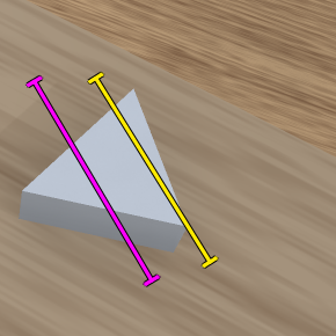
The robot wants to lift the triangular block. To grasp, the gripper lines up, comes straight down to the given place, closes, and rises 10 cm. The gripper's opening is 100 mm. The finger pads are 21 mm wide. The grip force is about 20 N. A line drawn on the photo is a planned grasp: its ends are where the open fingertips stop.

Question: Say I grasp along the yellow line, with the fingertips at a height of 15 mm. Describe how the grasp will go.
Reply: It's held firmly, and lifts cleanly.
